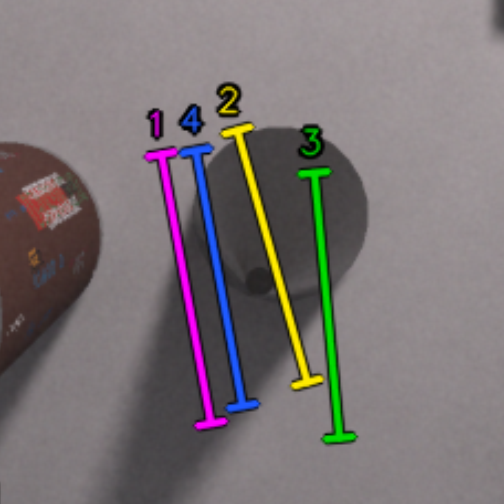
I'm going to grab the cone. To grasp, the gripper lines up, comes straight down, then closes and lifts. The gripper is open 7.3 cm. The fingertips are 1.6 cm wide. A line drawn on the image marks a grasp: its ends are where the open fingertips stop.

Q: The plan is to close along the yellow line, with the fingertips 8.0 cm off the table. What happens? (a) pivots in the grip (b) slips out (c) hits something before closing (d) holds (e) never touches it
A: d
